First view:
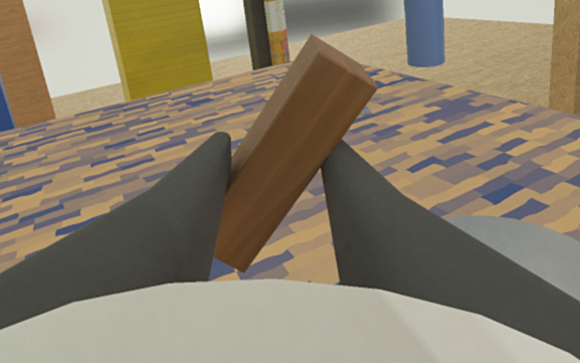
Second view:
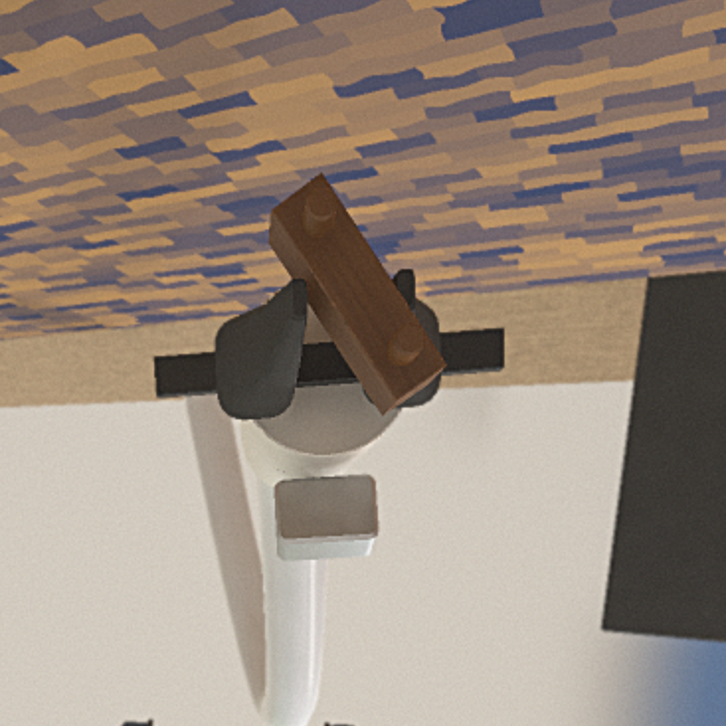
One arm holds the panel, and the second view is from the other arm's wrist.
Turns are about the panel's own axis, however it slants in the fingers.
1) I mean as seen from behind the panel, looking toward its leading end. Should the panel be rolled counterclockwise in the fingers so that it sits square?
Yes
